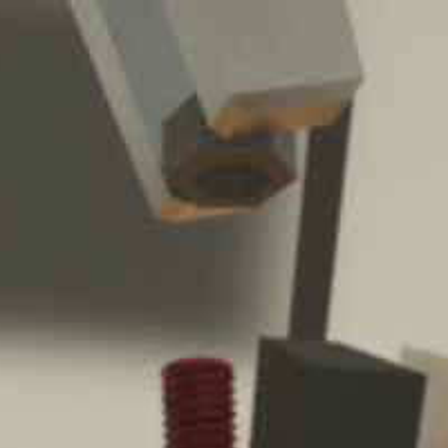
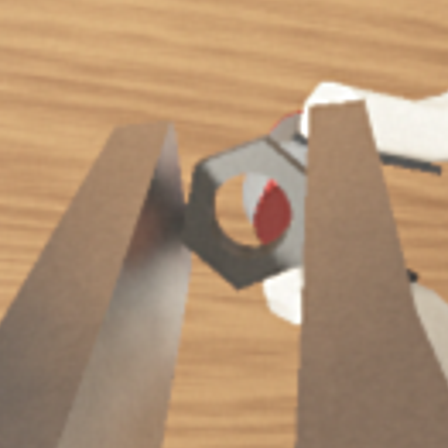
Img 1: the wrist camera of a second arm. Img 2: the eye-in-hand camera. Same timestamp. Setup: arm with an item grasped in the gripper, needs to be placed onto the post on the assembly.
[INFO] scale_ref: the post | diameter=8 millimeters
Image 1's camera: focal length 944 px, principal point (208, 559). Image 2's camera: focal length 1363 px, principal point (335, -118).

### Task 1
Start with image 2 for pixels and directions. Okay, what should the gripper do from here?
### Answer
Move the item 2 mm to the right and 5 mm toward the bottom of the picture. Then guide it straight on.
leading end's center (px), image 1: (231, 181)
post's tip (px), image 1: (197, 368)
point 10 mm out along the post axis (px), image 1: (193, 275)
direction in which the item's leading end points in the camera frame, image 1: [0.04, 0.99, -0.11]
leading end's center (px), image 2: (254, 205)
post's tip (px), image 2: (285, 222)
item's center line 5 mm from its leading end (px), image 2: (251, 212)
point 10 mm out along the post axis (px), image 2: (280, 236)
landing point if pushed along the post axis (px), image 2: (267, 176)
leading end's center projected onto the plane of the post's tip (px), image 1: (241, 375)
